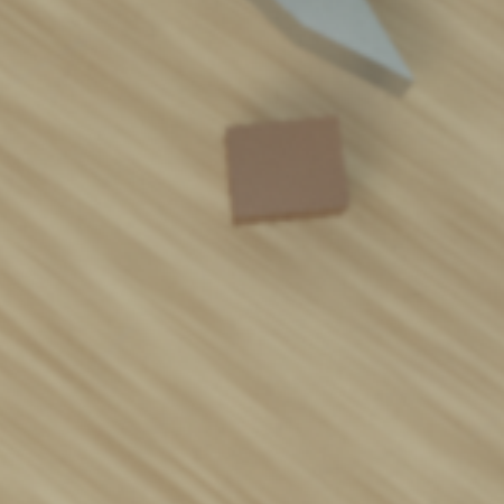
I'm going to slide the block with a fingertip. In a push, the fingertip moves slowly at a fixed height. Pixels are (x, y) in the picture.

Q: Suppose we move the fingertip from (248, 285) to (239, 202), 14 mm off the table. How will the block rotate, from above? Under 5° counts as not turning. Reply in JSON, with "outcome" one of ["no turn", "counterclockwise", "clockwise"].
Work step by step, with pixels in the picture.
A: In the picture, it goes mostly up.
The center of mass is at (284, 172).
The push's line passes left of the center of mass.
Pushing up, left of the center of mass, turns it clockwise.
Answer: {"outcome": "clockwise"}
